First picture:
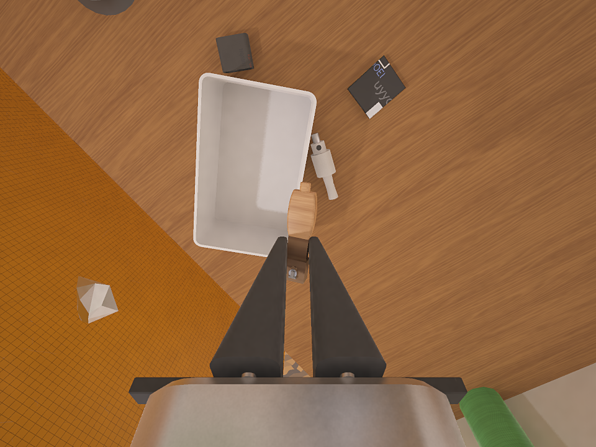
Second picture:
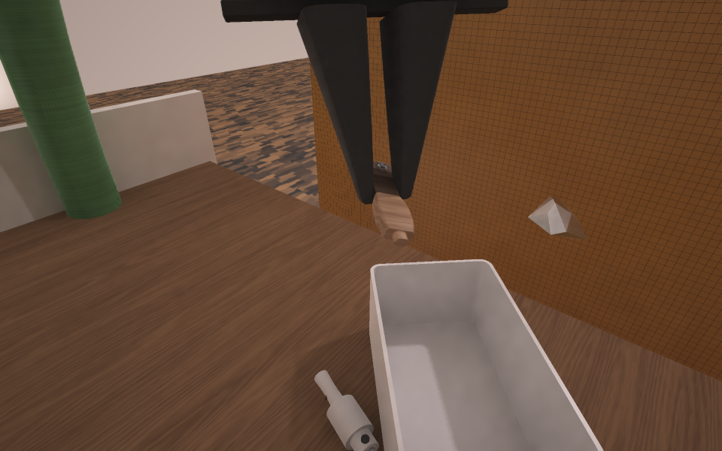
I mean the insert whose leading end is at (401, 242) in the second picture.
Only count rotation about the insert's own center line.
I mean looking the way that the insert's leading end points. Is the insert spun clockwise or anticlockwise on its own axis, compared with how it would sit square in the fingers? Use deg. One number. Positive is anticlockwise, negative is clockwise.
+17
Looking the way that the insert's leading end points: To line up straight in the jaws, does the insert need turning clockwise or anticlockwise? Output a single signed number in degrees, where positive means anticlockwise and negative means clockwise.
-17
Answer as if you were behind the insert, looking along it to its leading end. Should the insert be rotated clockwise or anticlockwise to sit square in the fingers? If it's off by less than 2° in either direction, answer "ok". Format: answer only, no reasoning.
Clockwise
